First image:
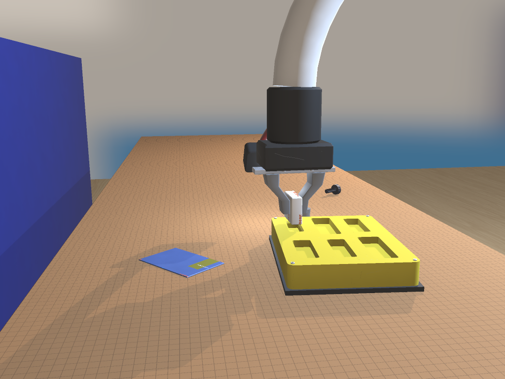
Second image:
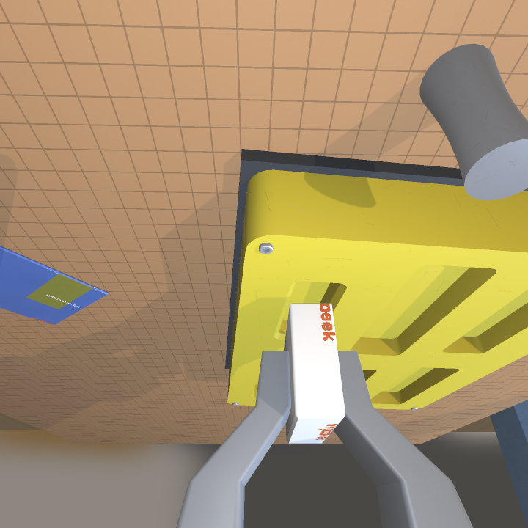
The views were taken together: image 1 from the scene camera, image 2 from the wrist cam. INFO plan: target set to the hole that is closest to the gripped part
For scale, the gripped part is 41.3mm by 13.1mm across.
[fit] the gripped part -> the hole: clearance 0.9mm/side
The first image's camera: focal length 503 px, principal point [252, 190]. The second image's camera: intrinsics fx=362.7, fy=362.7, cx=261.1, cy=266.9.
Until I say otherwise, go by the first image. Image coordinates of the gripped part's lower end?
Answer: [292, 220]

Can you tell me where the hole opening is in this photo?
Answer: [294, 226]

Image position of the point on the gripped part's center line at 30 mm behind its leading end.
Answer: [293, 197]

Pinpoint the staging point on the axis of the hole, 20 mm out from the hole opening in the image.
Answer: [294, 210]

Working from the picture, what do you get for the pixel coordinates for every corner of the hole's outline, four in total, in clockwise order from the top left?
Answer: [286, 221], [297, 221], [302, 231], [290, 231]

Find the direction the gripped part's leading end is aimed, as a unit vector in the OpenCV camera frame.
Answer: [0.01, 0.98, 0.21]

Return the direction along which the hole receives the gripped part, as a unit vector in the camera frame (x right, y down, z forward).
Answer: [0.01, 0.98, 0.21]

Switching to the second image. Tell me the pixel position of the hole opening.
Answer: [305, 315]

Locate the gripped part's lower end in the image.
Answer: [304, 329]

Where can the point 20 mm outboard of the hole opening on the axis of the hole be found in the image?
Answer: [309, 368]

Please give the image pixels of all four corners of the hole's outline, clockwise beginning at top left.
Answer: [297, 283], [342, 286], [312, 338], [277, 337]

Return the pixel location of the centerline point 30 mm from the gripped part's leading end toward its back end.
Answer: [310, 419]

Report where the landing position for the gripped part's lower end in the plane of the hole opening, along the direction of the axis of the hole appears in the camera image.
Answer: [303, 312]

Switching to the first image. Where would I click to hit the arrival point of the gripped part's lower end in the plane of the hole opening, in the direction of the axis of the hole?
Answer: [292, 225]

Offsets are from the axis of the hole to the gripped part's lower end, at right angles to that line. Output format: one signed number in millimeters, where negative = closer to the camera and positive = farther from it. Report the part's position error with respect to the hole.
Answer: 2.1

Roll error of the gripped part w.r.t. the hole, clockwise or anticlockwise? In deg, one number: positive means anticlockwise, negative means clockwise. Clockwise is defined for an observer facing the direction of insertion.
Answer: +6.2

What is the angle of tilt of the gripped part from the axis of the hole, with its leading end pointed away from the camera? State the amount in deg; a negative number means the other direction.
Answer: 0.0

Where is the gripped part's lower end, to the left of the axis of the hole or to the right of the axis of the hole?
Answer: left

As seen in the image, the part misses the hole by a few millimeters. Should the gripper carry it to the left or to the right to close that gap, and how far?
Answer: To the right, 1.8 mm
